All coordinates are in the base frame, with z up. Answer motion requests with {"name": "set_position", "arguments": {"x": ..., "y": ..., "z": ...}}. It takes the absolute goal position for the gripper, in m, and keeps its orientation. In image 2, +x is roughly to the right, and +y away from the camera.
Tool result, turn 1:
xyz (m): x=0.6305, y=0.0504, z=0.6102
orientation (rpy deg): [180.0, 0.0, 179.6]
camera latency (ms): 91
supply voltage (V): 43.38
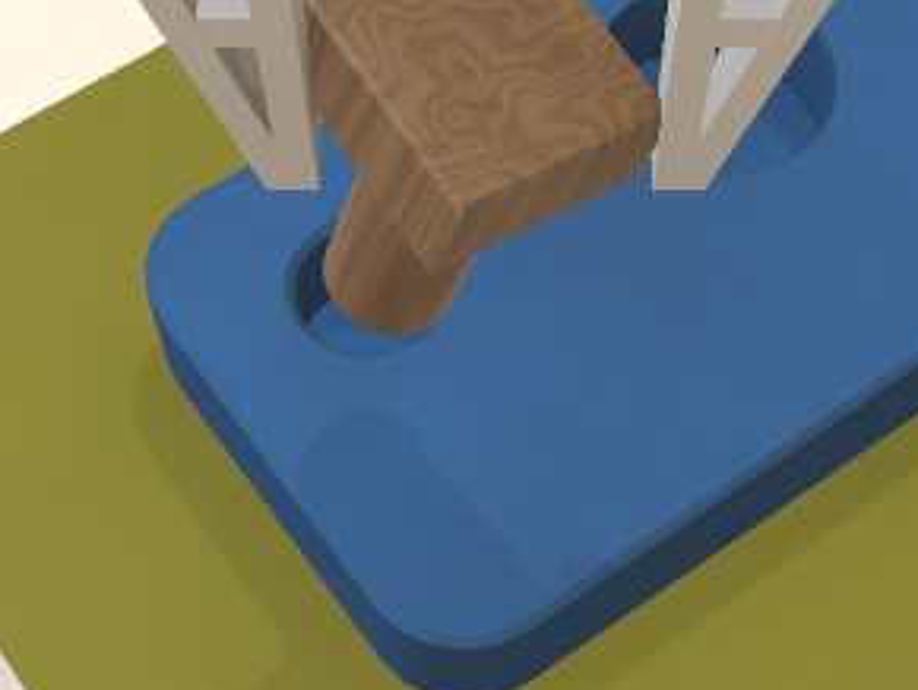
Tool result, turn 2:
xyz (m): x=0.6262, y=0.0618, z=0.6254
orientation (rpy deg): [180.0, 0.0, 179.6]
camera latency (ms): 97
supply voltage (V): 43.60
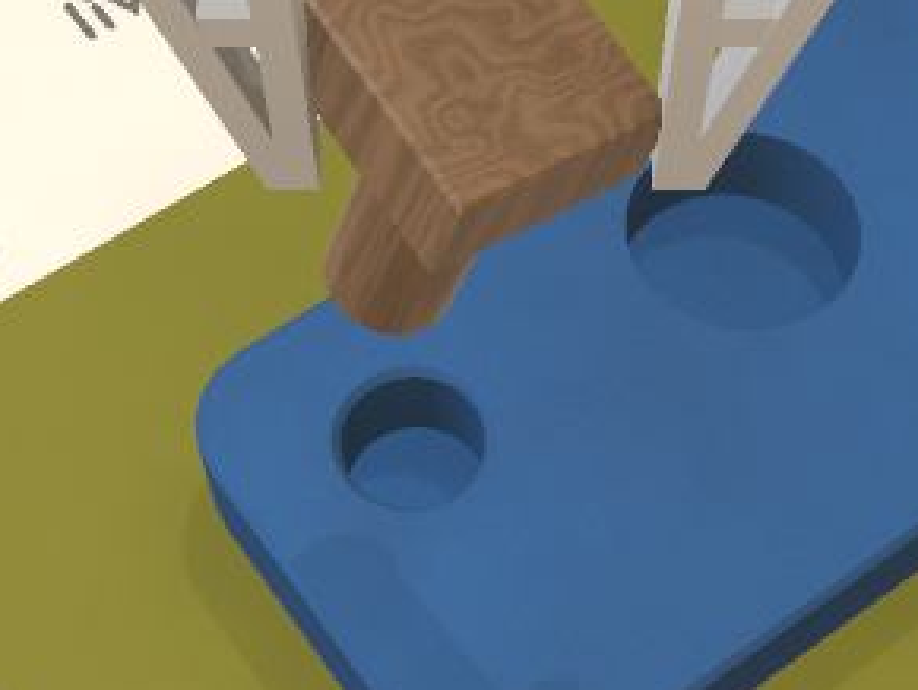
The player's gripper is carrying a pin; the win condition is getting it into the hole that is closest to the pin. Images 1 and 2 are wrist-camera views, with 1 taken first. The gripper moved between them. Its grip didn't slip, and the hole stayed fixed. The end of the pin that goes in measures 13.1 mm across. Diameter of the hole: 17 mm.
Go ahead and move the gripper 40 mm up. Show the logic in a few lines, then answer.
Now at x=0.6262, y=0.0618, z=0.6254
Move by x=0.0000, y=0.0000, z=0.0400
x: 0.6262 + 0.0000 = 0.6262
y: 0.0618 + 0.0000 = 0.0618
z: 0.6254 + 0.0400 = 0.6654
Answer: {"name": "set_position", "arguments": {"x": 0.6262, "y": 0.0618, "z": 0.6654}}
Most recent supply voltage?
43.60 V
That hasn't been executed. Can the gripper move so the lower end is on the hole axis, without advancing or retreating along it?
{"name": "set_position", "arguments": {"x": 0.6279, "y": 0.0622, "z": 0.6254}}
